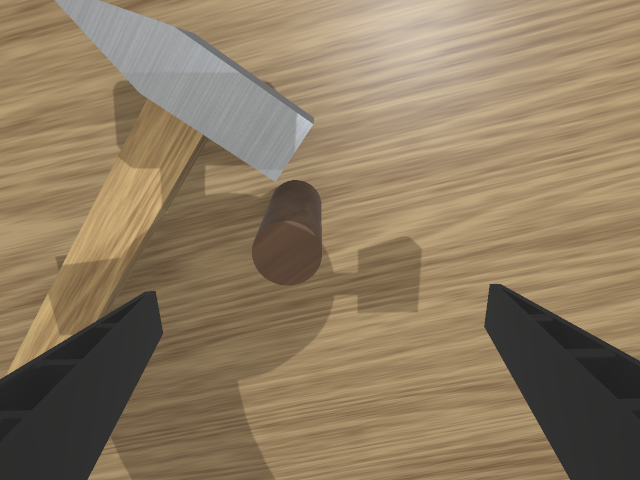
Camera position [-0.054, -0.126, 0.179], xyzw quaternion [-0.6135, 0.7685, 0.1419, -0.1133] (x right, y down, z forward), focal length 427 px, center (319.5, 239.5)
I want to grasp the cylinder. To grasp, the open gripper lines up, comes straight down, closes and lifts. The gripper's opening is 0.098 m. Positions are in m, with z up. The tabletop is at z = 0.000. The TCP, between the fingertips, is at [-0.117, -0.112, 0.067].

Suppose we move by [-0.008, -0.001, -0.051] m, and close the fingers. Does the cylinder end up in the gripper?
No
